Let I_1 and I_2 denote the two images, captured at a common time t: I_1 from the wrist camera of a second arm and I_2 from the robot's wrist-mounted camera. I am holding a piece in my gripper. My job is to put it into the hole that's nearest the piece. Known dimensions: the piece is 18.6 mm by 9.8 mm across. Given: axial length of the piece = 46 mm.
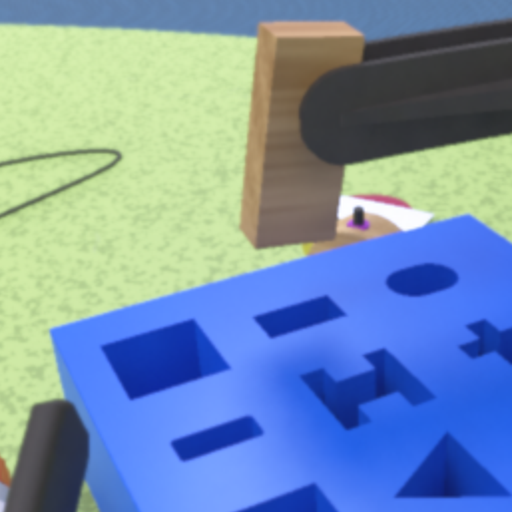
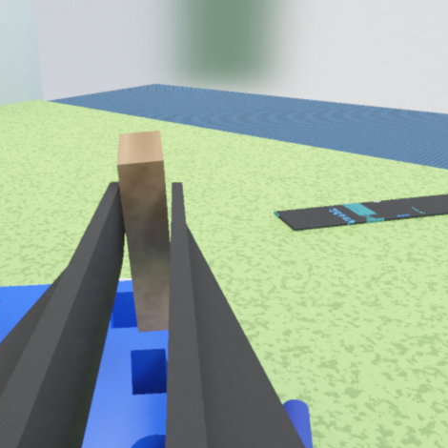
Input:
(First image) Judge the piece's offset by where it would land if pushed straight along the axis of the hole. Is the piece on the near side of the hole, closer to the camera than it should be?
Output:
No

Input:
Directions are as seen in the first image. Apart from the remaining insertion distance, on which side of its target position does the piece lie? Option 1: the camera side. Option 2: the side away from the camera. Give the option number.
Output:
2

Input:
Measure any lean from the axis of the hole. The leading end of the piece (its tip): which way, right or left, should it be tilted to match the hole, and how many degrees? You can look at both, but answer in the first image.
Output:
Right, 8°

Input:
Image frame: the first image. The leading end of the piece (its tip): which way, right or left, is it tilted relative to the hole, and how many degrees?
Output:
Left, 8°

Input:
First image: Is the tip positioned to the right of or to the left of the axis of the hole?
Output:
left

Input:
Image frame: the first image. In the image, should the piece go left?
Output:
No

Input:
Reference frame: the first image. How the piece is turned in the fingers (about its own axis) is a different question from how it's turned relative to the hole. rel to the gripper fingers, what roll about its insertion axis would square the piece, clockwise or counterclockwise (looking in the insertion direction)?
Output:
clockwise

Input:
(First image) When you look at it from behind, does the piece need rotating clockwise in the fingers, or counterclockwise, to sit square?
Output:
clockwise

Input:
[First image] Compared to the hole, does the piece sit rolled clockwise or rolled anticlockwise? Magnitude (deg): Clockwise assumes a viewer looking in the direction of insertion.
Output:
3 degrees clockwise
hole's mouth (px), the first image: (299, 316)
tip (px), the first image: (287, 234)
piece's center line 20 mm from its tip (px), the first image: (296, 149)
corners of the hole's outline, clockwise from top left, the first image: (251, 316), (326, 294), (348, 315), (270, 339)
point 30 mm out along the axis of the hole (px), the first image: (294, 195)
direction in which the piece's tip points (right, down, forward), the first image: [-0.17, 0.84, 0.51]
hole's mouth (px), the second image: (149, 370)
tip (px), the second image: (156, 307)
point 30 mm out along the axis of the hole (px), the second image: (146, 276)
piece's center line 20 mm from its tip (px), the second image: (150, 244)
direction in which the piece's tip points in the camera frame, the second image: [0.09, 0.86, 0.50]
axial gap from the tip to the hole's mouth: 19.9 mm
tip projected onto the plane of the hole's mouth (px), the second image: (157, 367)
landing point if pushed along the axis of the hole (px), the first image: (291, 312)
